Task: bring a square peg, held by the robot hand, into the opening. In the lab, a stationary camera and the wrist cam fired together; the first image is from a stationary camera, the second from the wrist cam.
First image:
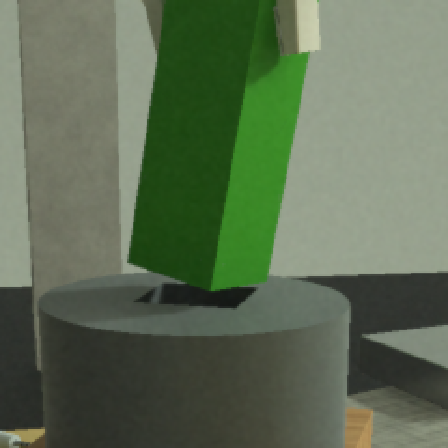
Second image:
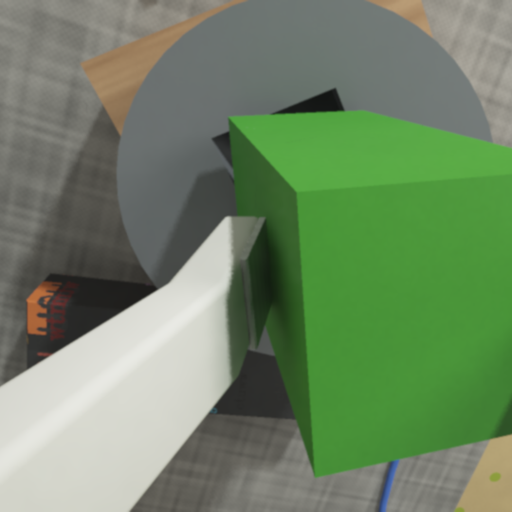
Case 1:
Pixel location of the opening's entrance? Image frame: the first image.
x=197, y=294
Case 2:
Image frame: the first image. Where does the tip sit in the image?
x=198, y=272
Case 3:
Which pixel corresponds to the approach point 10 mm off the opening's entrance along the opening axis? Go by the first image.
x=197, y=265
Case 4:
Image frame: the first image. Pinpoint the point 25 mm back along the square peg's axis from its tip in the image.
x=210, y=198
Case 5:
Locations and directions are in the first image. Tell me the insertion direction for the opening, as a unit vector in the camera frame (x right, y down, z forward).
[-0.02, 0.95, 0.32]
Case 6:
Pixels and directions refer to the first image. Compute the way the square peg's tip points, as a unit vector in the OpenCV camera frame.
[-0.19, 0.92, 0.34]
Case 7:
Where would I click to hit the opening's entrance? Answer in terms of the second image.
x=300, y=173
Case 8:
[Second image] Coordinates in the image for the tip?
x=302, y=181
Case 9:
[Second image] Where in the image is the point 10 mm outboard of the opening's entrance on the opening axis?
x=301, y=183
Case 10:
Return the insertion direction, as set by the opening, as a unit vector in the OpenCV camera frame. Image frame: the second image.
[-0.15, -0.37, 0.92]
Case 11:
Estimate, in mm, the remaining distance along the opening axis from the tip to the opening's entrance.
8 mm
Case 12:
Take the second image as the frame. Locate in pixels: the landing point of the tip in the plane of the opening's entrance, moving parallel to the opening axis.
x=301, y=173
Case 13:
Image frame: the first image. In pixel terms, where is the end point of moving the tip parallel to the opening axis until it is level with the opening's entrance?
x=198, y=295
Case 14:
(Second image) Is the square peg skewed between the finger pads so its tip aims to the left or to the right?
left
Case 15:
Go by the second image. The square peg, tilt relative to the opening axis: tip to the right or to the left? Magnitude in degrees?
left, 9°
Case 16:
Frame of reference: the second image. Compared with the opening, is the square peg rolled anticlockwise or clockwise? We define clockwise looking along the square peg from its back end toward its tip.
clockwise
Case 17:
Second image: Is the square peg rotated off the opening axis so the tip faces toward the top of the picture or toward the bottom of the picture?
down
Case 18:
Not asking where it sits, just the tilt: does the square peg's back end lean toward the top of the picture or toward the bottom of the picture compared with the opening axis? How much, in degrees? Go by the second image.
up, 4°
